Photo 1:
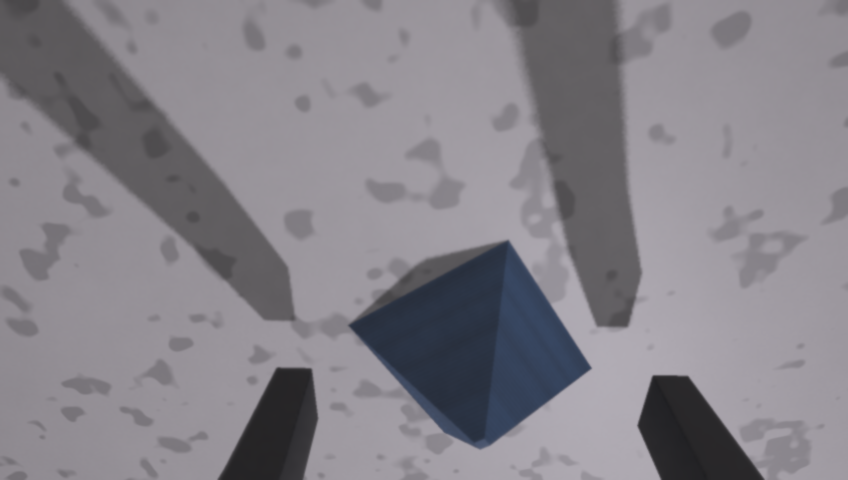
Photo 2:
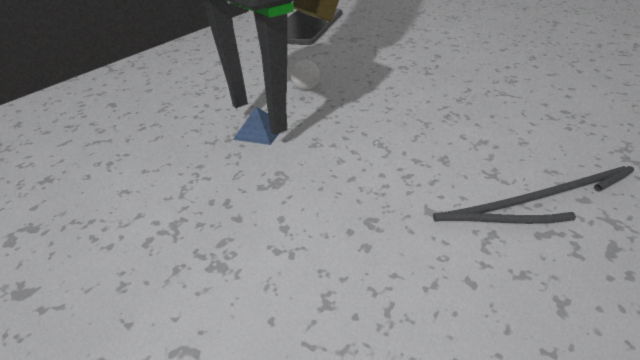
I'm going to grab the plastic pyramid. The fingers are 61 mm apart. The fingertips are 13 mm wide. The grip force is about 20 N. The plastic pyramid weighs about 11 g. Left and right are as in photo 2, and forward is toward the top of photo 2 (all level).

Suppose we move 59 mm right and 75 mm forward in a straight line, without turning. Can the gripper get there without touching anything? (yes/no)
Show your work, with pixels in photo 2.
Path of the gripper's tip: (258, 117) to (323, 80)
Height above the table: 15 mm to 15 mm
After 67 mm, a finger hits the ball at (293, 78).
Answer: no
